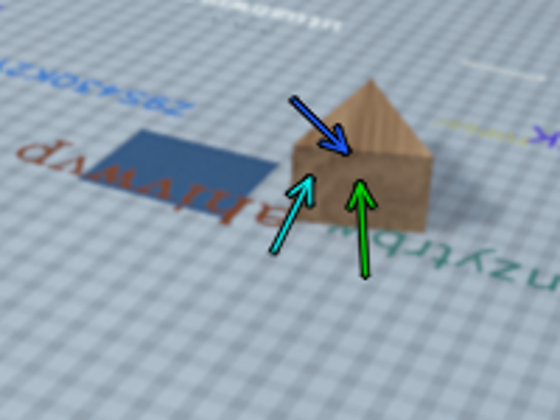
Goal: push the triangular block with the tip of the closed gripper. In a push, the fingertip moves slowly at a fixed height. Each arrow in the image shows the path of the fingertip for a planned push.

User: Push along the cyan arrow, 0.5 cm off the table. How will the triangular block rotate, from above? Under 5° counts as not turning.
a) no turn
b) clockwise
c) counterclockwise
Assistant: b

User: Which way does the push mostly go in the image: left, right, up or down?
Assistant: up

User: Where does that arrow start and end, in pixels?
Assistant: From [273, 251] to [309, 179]
